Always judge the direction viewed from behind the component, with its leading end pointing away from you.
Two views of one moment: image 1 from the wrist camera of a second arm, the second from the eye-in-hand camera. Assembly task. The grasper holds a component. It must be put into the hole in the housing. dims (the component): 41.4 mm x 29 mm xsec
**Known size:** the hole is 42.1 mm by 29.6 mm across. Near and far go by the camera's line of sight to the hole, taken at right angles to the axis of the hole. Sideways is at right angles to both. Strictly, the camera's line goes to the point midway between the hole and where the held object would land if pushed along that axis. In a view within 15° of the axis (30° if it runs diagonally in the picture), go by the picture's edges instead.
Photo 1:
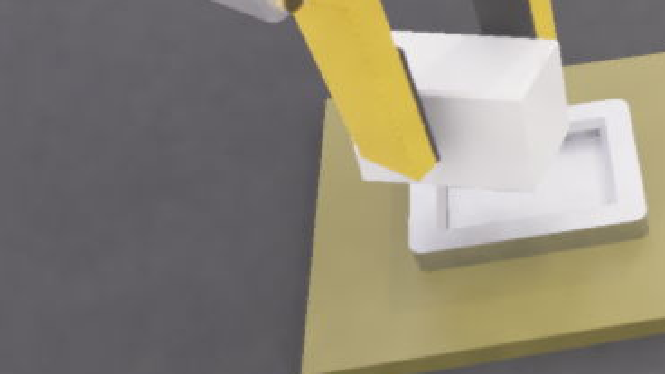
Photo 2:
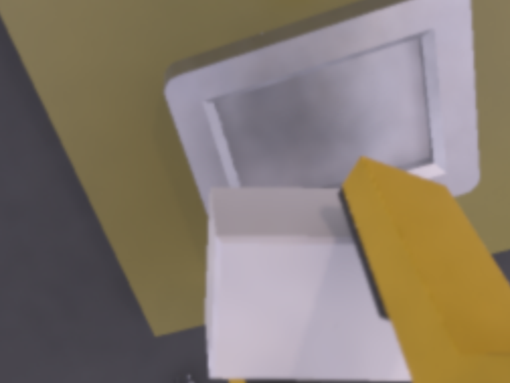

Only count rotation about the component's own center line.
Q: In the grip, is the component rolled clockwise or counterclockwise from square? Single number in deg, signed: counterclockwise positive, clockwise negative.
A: 21

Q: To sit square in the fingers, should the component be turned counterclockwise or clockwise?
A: clockwise
